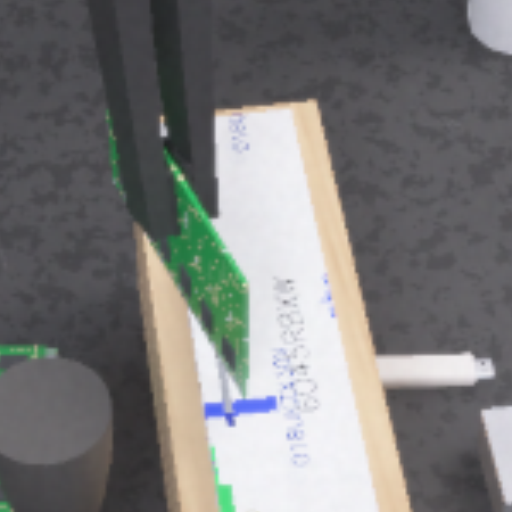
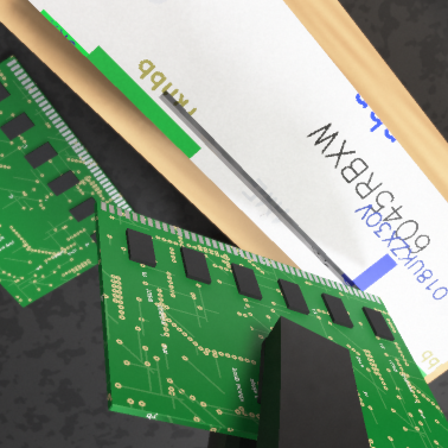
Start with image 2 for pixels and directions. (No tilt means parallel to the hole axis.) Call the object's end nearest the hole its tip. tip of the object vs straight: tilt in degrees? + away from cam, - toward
-8°

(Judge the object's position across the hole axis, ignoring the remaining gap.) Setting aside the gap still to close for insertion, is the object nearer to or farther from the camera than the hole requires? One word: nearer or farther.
farther

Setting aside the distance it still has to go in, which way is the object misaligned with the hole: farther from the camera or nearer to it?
Farther

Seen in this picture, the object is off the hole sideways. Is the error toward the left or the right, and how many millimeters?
Toward the left, 9.3 mm

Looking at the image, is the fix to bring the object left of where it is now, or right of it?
The fix is to bring it right.

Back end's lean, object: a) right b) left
a

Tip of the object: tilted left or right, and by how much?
Left by 4°

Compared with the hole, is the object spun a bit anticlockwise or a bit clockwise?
anticlockwise
